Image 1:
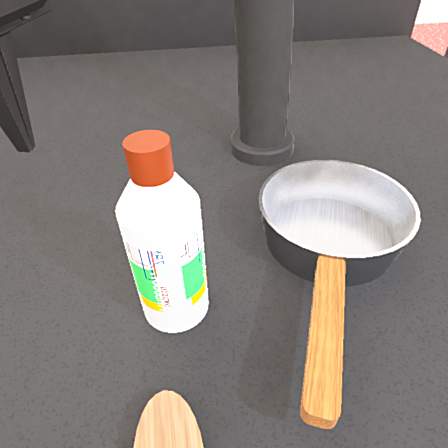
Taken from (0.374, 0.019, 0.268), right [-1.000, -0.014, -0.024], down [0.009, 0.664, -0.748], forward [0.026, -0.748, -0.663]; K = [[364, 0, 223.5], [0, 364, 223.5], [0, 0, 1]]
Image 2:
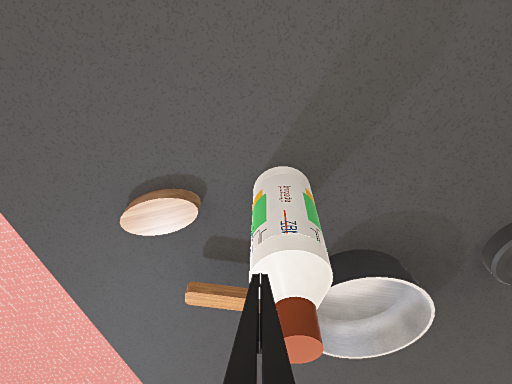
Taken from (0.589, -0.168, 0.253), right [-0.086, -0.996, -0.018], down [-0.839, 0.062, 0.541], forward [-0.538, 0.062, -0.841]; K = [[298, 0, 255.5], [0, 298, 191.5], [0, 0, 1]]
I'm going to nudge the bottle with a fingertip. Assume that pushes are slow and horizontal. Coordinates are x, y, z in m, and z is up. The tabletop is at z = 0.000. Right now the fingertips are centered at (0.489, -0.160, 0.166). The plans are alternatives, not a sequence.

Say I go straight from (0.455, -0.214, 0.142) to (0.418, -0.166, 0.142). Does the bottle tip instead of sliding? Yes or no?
Yes

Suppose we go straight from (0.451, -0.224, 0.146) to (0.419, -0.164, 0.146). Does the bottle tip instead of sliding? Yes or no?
Yes

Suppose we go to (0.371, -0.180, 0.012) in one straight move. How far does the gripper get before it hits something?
About 0.061 m

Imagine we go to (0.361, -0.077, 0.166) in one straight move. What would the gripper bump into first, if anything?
Nothing

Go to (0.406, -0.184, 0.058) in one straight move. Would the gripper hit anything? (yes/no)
yes
